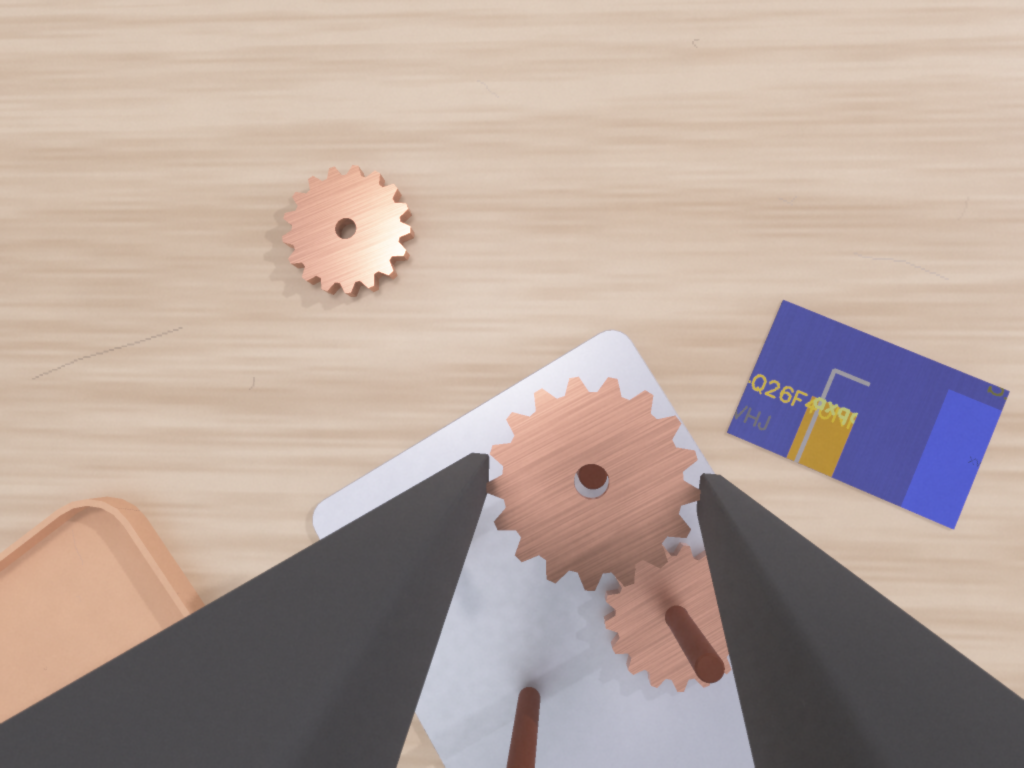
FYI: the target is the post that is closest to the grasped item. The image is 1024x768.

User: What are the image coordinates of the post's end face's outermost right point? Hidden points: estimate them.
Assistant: [605, 475]
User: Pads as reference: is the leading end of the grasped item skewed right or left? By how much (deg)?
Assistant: 0.0 degrees
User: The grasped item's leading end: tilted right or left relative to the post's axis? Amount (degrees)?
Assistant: 1.7 degrees right
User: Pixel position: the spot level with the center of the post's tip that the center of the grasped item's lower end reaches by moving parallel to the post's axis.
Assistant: [587, 475]
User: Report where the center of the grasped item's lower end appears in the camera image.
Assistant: [591, 480]
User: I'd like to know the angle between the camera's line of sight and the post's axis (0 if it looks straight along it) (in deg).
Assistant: 3.8
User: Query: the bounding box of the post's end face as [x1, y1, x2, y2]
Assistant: [580, 462, 605, 487]
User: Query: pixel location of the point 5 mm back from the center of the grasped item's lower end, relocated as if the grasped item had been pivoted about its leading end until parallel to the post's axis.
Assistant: [592, 481]
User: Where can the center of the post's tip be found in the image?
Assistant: [592, 475]
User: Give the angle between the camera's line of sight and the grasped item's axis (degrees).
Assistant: 2.1
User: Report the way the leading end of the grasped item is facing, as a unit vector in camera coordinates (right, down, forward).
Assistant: [0.10, 0.10, 0.99]
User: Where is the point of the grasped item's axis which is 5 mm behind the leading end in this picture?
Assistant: [591, 481]
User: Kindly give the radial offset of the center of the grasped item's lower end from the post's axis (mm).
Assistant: 1
